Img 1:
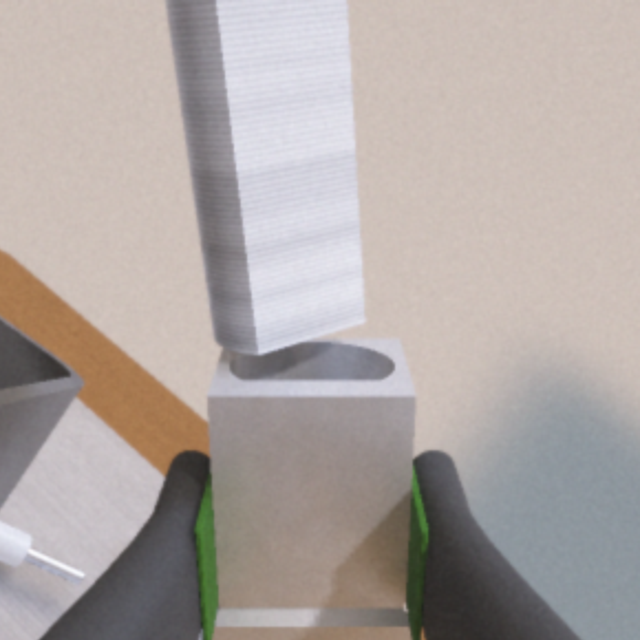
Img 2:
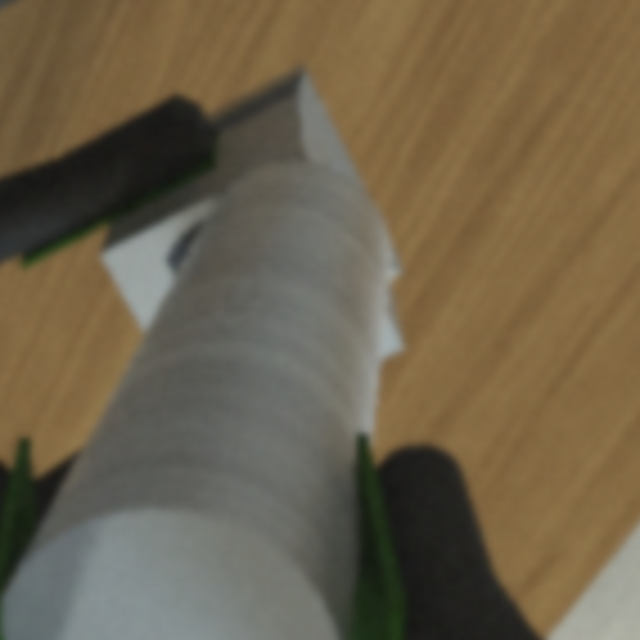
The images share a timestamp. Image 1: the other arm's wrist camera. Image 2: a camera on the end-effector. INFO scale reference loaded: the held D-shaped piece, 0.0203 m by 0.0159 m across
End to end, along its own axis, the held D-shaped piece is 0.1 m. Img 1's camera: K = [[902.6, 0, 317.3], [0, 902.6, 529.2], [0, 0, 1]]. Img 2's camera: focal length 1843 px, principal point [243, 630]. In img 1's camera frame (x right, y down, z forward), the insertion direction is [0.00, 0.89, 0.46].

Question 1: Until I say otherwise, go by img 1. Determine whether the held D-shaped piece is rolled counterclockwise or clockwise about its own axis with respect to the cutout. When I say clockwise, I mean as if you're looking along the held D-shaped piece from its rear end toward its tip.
Counterclockwise

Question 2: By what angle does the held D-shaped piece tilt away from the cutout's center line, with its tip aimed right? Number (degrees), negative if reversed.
+5

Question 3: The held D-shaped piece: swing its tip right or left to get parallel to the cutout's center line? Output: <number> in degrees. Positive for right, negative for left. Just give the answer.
-5

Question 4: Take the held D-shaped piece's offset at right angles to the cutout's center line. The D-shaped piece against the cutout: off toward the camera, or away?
away

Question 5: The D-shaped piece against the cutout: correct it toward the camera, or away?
toward the camera

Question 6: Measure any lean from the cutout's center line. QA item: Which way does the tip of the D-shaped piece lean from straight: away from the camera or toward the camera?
The tip leans 3° away from the camera.

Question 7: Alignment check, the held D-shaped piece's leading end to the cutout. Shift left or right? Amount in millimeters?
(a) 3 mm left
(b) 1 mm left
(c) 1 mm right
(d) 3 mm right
d

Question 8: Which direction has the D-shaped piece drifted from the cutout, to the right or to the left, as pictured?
It has drifted to the left.
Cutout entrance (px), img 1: [312, 364]
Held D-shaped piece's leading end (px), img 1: [289, 328]
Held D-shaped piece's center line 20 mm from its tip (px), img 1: [273, 169]
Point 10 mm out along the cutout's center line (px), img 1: [311, 286]
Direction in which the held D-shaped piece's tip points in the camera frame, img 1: [0.08, 0.86, 0.51]
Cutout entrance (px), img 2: [253, 301]
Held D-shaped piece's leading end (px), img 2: [294, 257]
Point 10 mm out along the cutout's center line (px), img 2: [253, 331]
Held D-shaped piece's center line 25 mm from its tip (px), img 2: [275, 321]
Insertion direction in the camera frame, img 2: [0.01, -0.46, 0.89]
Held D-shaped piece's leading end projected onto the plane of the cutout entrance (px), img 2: [294, 250]
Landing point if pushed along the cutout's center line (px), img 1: [289, 350]
